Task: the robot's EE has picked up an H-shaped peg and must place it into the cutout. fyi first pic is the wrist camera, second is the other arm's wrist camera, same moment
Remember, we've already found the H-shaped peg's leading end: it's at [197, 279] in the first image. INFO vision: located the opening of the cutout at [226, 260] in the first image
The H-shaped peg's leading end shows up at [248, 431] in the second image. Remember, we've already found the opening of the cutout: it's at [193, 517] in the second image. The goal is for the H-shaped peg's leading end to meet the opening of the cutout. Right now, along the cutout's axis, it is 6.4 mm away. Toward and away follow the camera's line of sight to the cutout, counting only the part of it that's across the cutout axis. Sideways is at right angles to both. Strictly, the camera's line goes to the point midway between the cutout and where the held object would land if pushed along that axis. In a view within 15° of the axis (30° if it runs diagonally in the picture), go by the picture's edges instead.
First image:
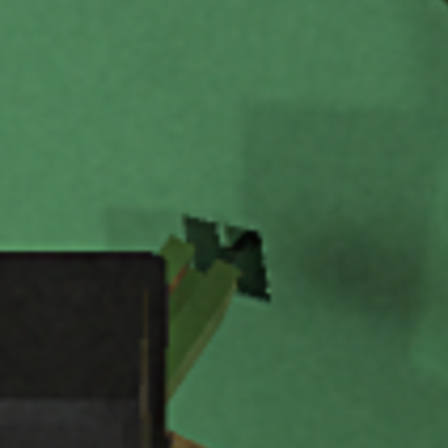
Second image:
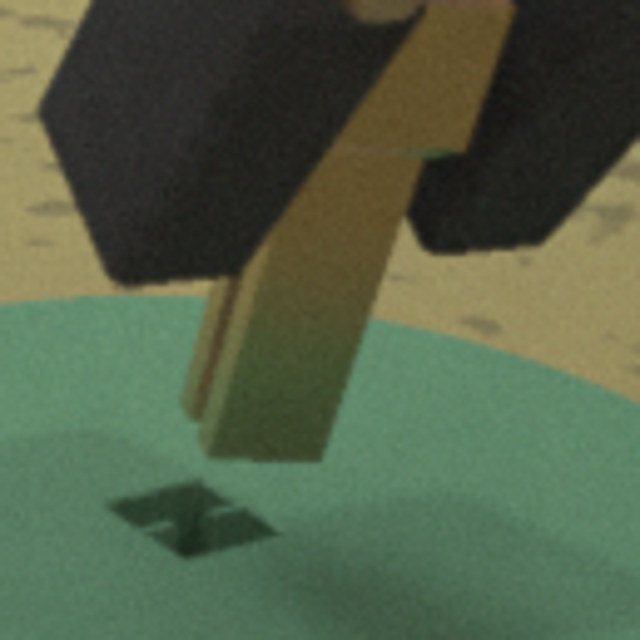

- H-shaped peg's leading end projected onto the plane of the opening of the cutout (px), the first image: [230, 241]
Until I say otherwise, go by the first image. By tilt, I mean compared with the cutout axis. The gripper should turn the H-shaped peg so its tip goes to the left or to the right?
So the tip goes to the right.
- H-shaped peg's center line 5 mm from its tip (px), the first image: [174, 310]
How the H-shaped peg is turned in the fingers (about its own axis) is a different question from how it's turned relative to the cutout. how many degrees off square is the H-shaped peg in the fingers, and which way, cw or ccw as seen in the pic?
15° cw
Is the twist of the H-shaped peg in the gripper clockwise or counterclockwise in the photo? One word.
clockwise
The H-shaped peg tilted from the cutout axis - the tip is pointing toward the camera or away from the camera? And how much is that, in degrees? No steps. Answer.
Away, 4 degrees
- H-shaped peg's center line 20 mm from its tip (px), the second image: [333, 152]
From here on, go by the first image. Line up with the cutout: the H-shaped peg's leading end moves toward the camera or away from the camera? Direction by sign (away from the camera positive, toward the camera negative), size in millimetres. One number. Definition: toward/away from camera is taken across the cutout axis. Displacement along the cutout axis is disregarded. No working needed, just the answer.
2.5
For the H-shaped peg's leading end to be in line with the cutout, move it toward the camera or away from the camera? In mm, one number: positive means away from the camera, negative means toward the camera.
2.5
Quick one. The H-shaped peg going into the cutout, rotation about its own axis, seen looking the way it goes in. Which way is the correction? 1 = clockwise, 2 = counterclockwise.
2
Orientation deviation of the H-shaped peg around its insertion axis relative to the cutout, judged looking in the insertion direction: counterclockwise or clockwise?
clockwise
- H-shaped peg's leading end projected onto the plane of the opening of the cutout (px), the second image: [230, 515]
